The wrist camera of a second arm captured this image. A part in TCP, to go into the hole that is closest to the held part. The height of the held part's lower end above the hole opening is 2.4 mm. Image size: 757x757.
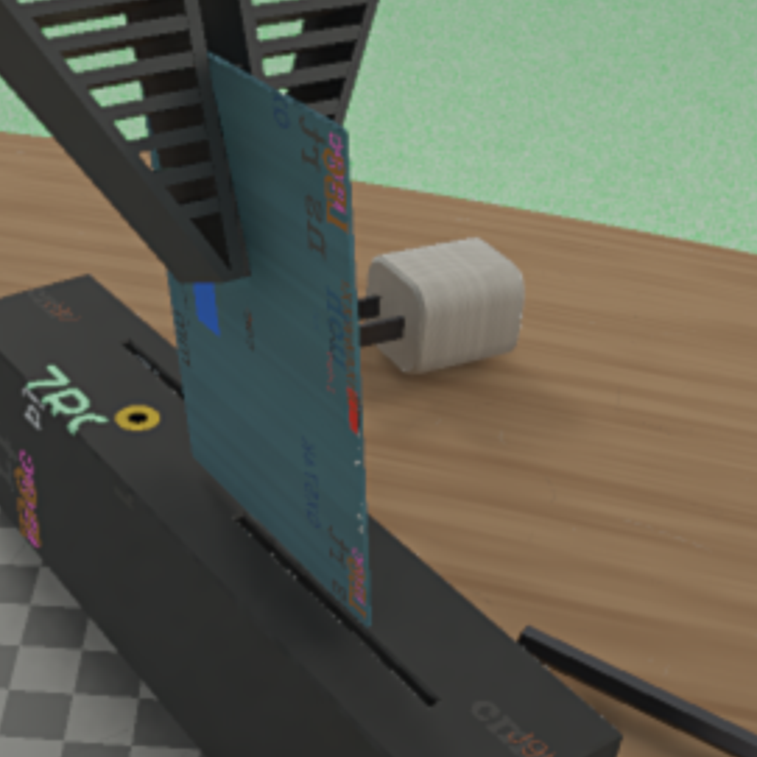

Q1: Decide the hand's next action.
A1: Swing the part's tail end 6.3° right and 5.3° to the far side, pivoting on its tip. Move the part 9.7 mm right and 13.8 mm to the near side. Then push it straight in.
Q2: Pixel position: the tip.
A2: (275, 535)
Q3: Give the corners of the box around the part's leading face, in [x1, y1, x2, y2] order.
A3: [196, 458, 366, 623]
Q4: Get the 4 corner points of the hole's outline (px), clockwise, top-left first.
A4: (236, 519), (244, 516), (435, 697), (426, 702)
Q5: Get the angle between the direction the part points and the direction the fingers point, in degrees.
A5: 26.2
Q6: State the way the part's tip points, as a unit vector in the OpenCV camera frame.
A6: [0.09, 0.75, 0.65]
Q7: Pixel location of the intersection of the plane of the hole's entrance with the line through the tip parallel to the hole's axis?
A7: (275, 546)
